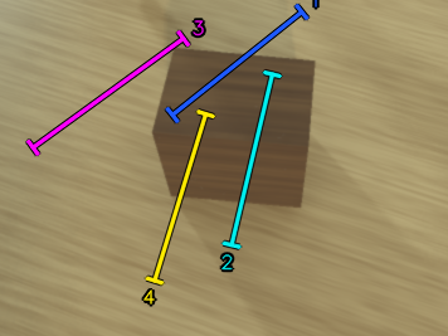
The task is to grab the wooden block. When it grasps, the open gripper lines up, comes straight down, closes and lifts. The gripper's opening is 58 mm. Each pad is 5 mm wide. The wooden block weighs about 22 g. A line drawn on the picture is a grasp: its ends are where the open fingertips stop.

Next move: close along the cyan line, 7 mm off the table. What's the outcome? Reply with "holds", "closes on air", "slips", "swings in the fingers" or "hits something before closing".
holds
